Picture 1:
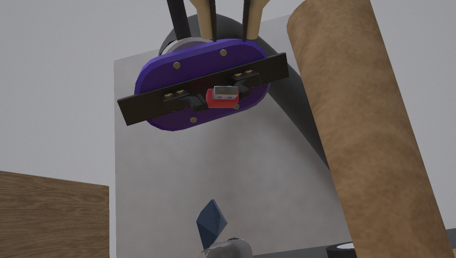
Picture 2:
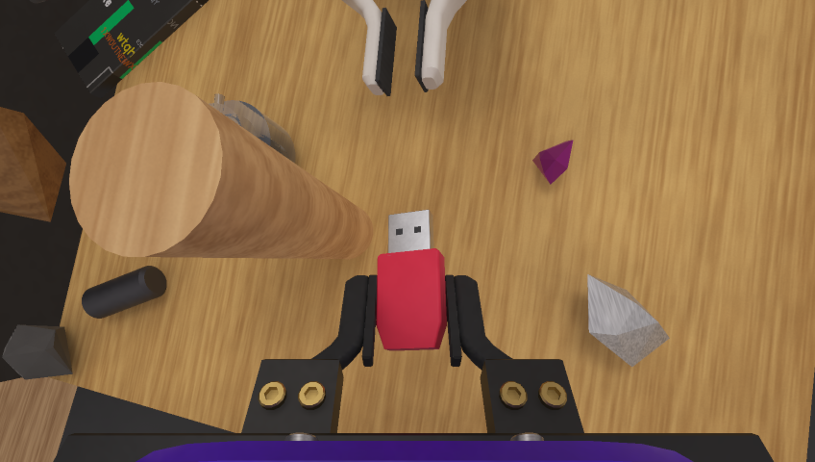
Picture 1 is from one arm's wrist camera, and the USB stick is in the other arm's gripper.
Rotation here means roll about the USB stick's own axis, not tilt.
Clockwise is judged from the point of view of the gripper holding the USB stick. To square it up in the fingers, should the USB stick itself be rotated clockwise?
Yes
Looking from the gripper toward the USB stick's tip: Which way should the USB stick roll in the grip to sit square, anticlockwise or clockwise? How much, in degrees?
18° clockwise
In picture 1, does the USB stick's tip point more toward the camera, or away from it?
Toward
